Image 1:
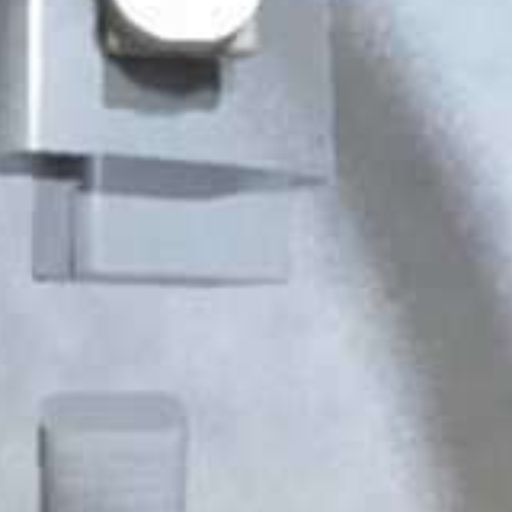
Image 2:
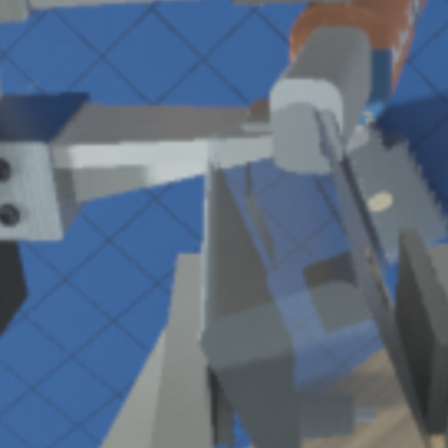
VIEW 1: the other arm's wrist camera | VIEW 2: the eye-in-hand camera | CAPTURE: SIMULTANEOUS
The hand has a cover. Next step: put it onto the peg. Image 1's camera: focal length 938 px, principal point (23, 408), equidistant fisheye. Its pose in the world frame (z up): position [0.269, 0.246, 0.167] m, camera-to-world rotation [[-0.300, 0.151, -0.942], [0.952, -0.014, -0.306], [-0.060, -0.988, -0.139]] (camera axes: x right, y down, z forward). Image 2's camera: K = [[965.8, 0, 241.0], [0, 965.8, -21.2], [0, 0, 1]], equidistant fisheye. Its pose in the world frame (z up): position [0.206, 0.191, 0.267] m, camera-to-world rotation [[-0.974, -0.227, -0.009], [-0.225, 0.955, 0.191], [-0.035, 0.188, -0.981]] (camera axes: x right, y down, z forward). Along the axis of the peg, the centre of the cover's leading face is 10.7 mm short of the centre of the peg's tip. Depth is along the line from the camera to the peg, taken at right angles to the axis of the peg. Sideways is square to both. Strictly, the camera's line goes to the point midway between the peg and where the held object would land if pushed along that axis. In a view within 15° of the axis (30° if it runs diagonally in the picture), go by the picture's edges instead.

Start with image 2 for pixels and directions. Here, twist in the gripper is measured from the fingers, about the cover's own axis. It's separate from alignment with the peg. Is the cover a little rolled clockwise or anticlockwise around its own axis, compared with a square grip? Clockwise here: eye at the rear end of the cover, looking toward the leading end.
anticlockwise

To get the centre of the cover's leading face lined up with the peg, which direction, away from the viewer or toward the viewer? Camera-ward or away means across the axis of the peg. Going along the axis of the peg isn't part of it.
toward

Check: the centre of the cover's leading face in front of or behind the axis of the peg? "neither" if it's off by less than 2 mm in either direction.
behind

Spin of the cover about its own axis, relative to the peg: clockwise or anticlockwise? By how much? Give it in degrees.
19 deg anticlockwise

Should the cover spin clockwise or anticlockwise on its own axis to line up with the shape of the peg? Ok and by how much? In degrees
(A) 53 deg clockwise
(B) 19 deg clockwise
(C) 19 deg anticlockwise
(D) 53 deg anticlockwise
B

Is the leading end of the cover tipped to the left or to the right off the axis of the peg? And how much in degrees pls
16 deg left

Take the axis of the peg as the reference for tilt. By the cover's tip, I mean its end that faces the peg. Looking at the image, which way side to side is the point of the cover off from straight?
Left
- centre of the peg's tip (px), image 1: (112, 411)
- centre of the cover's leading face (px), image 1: (157, 282)
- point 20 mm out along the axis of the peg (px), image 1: (112, 169)
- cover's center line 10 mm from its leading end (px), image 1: (157, 160)
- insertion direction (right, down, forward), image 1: [0.03, 0.93, 0.37]
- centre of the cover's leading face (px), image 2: (298, 191)
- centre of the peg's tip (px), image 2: (306, 127)
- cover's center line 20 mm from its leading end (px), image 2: (313, 287)
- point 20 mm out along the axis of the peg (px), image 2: (265, 197)
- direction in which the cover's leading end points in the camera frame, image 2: [-0.02, -0.25, 0.97]
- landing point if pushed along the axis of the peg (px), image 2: (317, 154)
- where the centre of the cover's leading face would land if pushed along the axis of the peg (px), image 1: (154, 404)
